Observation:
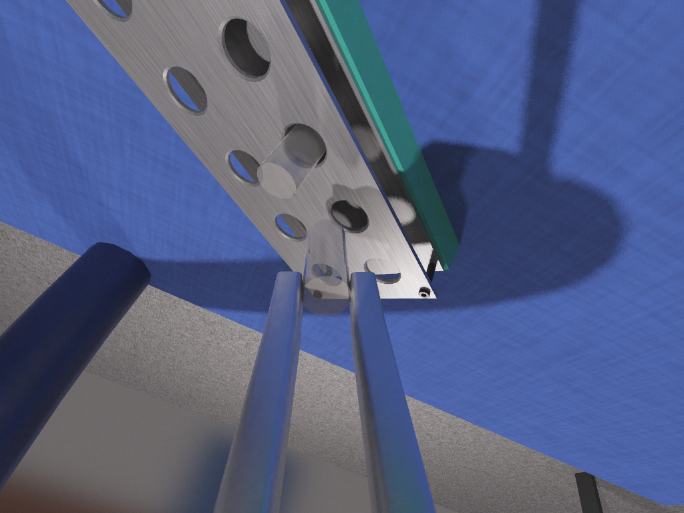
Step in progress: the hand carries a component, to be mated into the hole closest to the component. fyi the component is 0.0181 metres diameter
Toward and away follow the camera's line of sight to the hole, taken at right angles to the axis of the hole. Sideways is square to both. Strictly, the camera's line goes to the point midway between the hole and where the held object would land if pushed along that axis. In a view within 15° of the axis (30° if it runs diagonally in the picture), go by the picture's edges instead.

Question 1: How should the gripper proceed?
Swing the component's rear end 13 degrees to the left and 28 degrees further from the camera, pivoting on its tip. Move the component 5.1 mm to the right and 4.4 mm further from the camera. Then guide it straight in.
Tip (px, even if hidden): [326, 235]
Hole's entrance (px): [348, 217]
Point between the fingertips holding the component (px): [326, 284]
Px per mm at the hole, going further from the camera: 1.3
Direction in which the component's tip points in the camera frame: [-0.04, -0.51, 0.86]
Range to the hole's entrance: 18.3 cm
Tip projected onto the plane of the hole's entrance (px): [342, 207]
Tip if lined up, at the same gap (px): [333, 245]
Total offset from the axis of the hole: 6.8 mm
